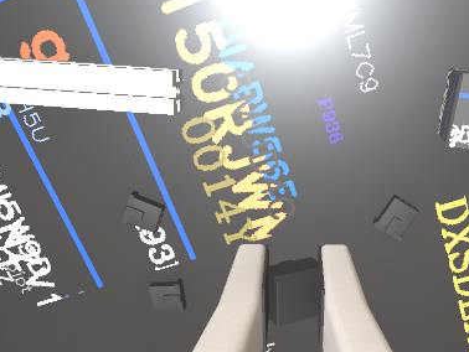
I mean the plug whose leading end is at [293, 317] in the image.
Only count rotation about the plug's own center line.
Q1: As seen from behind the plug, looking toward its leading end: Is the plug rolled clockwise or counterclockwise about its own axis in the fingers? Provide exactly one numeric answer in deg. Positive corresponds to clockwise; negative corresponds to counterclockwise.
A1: -28.5
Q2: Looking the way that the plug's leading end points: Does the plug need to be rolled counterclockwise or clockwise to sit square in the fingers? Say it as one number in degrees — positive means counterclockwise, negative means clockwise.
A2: -28.5
